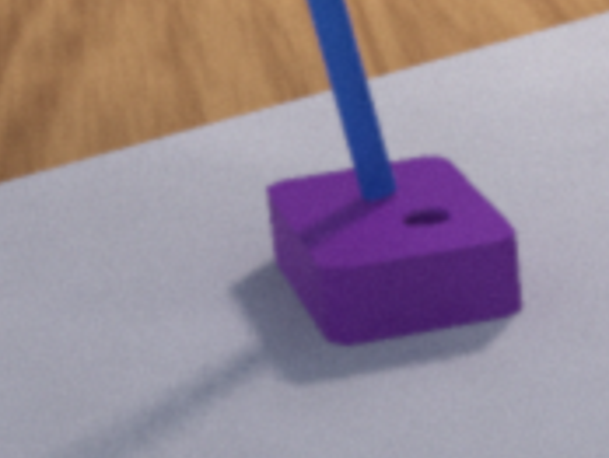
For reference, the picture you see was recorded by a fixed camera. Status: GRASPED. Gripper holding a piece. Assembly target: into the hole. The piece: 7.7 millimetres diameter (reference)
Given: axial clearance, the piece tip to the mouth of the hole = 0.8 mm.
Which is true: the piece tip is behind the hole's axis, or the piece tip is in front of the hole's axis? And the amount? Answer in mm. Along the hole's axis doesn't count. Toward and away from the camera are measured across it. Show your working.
Tip at [379, 193], hole at [425, 217]
Gap along the axis ≈ 0.8 mm
Pushed straight in, it lands at [379, 196]
Its miss has a component of 25.3 px away from the viewer
Scale that way ≈ 1.55 px/mm
Offset = 25.3 / 1.55 = 16.3 mm
Final answer: 16.3 mm behind

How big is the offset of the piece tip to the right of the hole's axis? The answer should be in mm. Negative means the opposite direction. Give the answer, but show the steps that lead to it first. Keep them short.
Tip at [379, 193], hole at [425, 217]
Gap along the axis ≈ 0.8 mm
Pushed straight in, it lands at [379, 196]
Its miss has a component of 43.5 px to the left
Scale that way ≈ 4.88 px/mm
Offset = 43.5 / 4.88 = 8.9 mm
Final answer: -8.9

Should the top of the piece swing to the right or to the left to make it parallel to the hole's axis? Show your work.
Tip at [379, 193]
30 mm back along its center line: [342, 59]
If it were straight, that would be at [364, 54]
The difference has a component of 23.0 px to the left
At about 4.89 px/mm, that's 23.0 / 4.89 = 4.7 mm
Its top leans asin(4.7 / 30) = 9° that way, so its tip points to the right
Final answer: Right
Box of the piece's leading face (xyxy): [361, 185, 397, 200]
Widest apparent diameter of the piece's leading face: 37 px
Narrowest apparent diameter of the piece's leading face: 12 px
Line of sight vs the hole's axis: 71°
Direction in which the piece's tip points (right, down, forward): [0.26, 0.91, 0.31]
